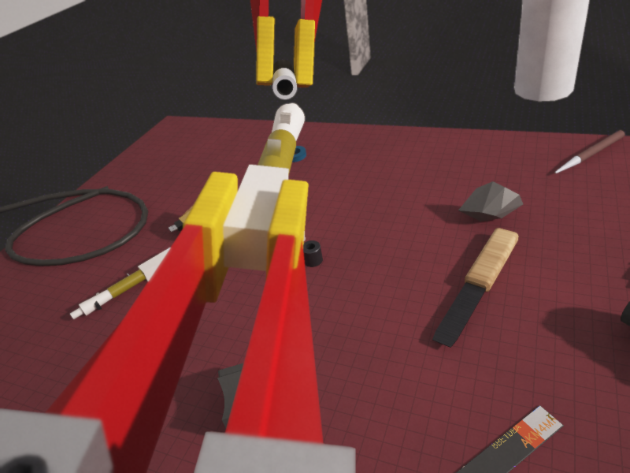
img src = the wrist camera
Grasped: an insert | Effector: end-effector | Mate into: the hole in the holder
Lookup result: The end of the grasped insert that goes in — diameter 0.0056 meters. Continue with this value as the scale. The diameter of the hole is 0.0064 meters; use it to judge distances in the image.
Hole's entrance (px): [284, 87]
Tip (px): [292, 110]
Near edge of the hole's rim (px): [283, 79]
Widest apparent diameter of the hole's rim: 17 px
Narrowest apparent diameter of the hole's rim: 16 px
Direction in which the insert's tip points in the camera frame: [0.06, -0.54, 0.84]
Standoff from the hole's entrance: 4.0 mm
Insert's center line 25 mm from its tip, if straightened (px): [296, 135]
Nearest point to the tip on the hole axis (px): [285, 90]
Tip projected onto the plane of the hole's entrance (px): [292, 106]

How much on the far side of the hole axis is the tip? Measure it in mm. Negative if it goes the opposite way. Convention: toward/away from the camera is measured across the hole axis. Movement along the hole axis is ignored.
8.0

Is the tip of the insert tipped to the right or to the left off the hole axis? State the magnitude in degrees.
Right, 8.9 degrees

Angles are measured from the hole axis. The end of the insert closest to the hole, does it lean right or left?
It leans right.

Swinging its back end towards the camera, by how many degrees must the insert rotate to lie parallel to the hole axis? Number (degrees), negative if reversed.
-1.7

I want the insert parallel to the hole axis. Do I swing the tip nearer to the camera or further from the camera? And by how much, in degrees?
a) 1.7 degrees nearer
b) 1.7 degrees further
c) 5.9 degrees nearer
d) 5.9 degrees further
a
